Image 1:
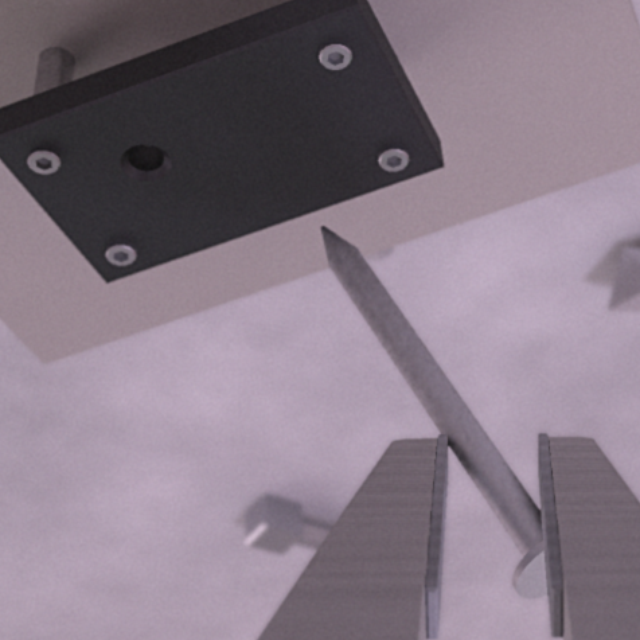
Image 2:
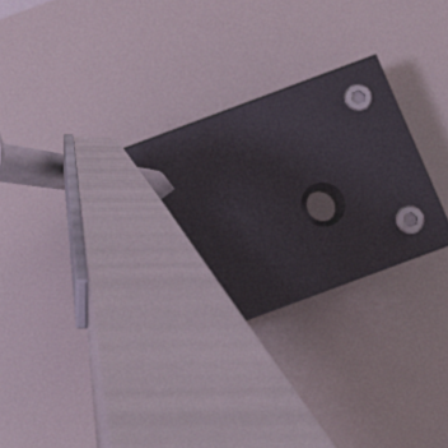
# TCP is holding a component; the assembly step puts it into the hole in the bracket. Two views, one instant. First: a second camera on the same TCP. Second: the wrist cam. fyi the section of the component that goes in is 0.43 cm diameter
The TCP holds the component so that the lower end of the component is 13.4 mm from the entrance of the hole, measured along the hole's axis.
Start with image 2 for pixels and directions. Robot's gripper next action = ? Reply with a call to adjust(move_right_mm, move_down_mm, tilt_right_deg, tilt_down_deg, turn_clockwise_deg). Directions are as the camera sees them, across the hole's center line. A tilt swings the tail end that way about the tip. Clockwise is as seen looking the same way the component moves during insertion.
adjust(22.7, 1.4, 22, -1, 0)
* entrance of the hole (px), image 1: [145, 163]
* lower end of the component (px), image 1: [322, 227]
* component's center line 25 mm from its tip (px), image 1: [410, 356]
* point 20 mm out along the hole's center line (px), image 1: [140, 272]
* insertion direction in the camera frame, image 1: [-0.14, -0.72, 0.68]
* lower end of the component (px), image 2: [171, 188]
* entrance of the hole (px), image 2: [323, 204]
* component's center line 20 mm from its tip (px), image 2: [112, 179]
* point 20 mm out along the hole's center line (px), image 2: [336, 193]
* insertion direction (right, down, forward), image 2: [0.11, 0.25, 0.96]
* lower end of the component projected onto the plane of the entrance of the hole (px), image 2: [172, 196]
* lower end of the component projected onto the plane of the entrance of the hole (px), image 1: [318, 157]
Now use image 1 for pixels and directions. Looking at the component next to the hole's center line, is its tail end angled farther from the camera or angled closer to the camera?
closer
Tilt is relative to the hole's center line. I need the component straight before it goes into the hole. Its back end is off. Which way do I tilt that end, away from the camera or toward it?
Away from the camera.
